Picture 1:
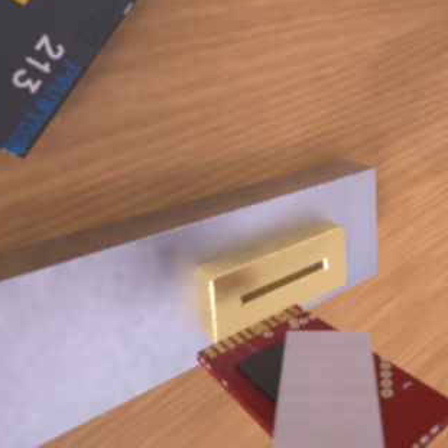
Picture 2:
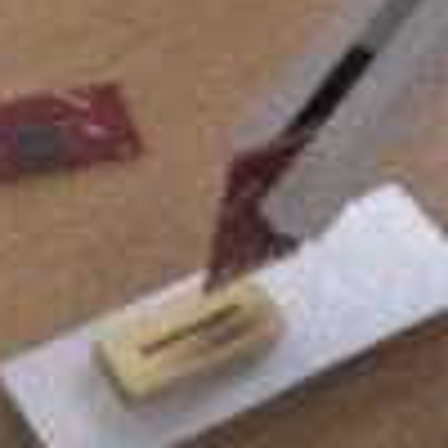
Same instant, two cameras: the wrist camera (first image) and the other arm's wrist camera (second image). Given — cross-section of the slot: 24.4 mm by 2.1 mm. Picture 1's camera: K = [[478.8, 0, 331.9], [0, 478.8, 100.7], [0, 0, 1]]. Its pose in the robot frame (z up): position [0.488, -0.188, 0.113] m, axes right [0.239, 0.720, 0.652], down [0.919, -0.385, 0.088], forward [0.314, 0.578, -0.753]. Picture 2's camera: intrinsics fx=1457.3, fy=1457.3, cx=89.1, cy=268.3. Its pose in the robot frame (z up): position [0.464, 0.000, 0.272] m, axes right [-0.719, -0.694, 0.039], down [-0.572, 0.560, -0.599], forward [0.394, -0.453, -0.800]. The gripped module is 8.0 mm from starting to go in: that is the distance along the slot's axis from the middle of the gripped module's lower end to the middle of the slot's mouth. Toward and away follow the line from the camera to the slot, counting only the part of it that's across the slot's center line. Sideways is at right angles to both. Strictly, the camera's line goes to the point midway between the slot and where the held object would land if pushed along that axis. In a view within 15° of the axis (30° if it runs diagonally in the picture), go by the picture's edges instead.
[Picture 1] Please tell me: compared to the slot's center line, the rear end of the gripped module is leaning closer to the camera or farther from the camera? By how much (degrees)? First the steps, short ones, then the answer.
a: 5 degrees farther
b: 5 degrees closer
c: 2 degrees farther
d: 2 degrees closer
If it were straight, the gripped module would be seen about 43° from end-on
It's seen about 41° from end-on
Its rear end leans 43 - 41 = 2° closer to the camera, so its tip points farther from the camera
=> d
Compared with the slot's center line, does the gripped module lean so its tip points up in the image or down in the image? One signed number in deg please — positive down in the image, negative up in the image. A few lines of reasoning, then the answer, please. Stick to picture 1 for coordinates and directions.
Tip at (249, 329)
30 mm back along its center line: (345, 404)
If it were straight, that would be at (345, 412)
The difference has a component of 6.4 px up in the image
At about 6.94 px/mm, that's 6.4 / 6.94 = 0.9 mm
Its rear end leans asin(0.9 / 30) = 2° that way, so its tip points down in the image
=> 2
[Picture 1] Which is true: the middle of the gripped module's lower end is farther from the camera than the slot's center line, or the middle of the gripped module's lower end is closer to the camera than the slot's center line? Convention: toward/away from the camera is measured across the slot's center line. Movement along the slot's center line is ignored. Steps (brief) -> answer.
Picture 1: tip at (249, 329), slot at (286, 281)
Picture 2: tip at (251, 271), slot at (190, 328)
Let g be the gap along the axis, d the offset away from picture 1's camera, and s the offset downward in picture 1
s ≈ 12.6 mm
In picture 1 it looks -1.6 mm out along the axis: 0.68 g + 0.73 d - 0.05 s = -1.6
In picture 2 it looks 10.6 mm across the axis (right is positive): -0.99 d + 0.15 s = 10.6
Solving: g = 8.0 mm, d = -8.8 mm
=> Closer
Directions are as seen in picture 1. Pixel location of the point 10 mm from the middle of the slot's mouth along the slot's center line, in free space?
(312, 298)
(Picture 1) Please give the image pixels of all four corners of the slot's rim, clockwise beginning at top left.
(242, 296), (325, 260), (325, 268), (243, 305)
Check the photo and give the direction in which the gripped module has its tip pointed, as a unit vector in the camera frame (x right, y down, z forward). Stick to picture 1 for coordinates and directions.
[-0.65, -0.04, 0.76]
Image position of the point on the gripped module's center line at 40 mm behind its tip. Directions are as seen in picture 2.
(284, 150)
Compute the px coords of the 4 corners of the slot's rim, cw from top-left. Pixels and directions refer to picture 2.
(138, 347), (236, 301), (241, 308), (143, 355)
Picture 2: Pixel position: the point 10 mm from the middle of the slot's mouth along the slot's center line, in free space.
(195, 300)
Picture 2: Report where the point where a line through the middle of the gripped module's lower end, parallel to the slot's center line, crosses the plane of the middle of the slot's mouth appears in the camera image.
(246, 293)
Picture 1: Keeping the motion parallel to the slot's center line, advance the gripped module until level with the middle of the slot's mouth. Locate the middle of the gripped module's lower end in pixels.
(230, 313)
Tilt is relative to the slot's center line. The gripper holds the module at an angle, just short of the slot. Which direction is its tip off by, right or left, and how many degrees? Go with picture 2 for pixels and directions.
Left, 2 degrees
